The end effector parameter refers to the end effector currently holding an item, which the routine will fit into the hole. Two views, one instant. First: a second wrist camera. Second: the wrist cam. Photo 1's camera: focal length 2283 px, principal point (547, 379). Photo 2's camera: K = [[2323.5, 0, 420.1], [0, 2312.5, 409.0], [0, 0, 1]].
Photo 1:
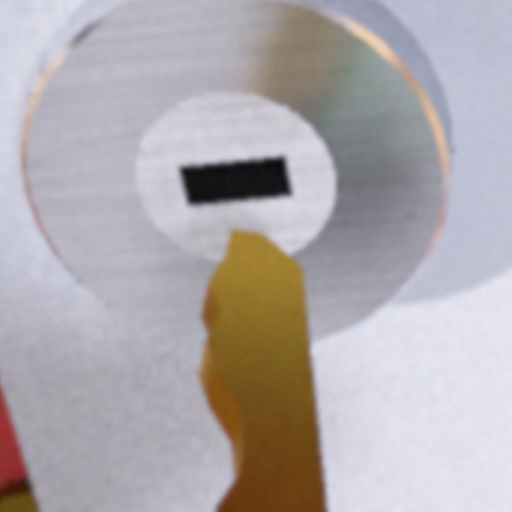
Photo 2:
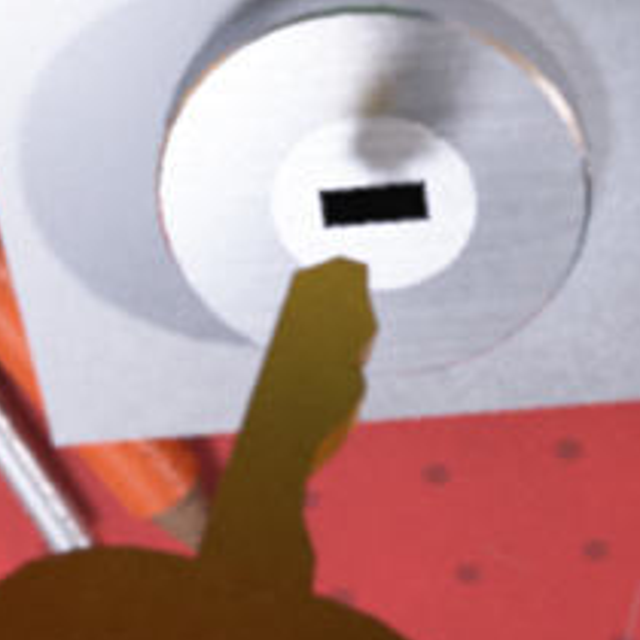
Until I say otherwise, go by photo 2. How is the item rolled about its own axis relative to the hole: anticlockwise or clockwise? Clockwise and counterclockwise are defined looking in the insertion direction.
Clockwise
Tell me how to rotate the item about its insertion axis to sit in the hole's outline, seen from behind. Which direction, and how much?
Counterclockwise, 21 degrees
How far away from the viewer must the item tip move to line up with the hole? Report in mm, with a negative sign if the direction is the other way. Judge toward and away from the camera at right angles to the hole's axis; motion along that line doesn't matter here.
0
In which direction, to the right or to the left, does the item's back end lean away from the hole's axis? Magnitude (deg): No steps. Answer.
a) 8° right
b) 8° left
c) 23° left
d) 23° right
b
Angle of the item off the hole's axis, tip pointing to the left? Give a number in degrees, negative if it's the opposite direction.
-8
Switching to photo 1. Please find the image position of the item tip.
(243, 248)
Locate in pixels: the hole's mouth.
(236, 180)
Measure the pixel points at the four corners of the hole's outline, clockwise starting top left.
(177, 165), (285, 154), (293, 196), (187, 206)
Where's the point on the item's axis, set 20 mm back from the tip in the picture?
(258, 461)
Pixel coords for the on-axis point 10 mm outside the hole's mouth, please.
(218, 272)
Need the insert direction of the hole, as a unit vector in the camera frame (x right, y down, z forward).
[-0.01, -0.60, 0.80]
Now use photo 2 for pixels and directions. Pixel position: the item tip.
(349, 275)
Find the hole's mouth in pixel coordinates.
(373, 204)
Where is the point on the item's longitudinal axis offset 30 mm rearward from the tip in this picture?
(242, 621)
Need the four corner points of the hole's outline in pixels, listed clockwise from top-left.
(315, 188), (426, 178), (431, 220), (322, 230)
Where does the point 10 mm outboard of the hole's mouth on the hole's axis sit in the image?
(369, 297)
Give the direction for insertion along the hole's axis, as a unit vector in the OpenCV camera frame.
[0.01, -0.60, 0.80]
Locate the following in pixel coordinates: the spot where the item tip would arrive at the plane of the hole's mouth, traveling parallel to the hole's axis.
(354, 205)
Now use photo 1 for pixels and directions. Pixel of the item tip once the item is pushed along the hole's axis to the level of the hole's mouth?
(255, 179)
